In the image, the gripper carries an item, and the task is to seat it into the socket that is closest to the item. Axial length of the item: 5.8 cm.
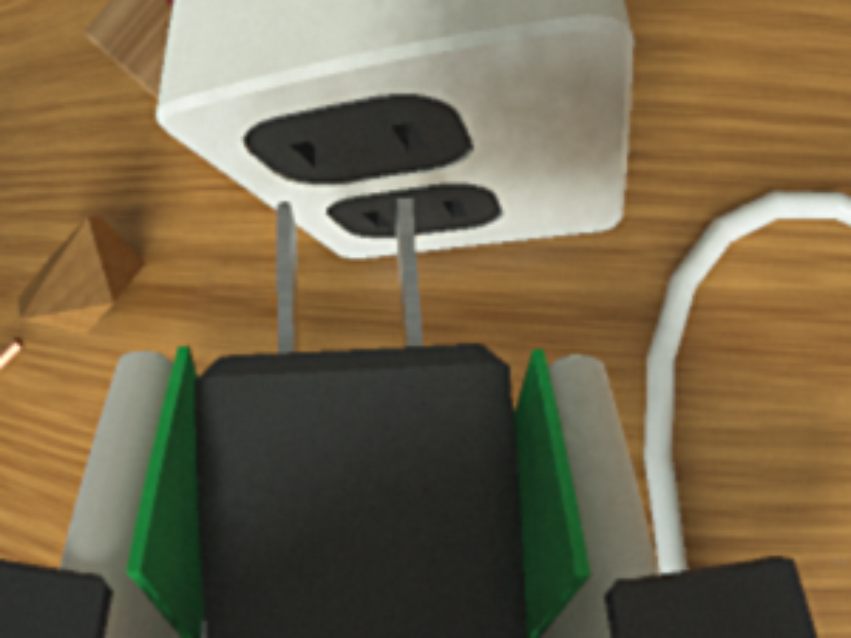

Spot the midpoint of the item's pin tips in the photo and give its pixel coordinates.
(344, 208)

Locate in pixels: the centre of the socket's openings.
(359, 146)

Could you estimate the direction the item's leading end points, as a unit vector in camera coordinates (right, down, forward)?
[-0.06, -0.97, 0.25]

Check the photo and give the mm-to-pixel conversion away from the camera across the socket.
3.7

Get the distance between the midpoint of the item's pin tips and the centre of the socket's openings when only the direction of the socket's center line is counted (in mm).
9.8 mm

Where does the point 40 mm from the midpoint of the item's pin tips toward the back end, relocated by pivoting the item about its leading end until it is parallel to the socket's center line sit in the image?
(350, 587)

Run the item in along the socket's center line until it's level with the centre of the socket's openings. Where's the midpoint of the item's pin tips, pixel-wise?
(344, 129)

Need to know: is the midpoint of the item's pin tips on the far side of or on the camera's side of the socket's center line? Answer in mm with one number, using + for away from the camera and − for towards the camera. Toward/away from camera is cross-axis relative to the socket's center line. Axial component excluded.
-4.5

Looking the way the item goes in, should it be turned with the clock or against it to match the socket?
Against it
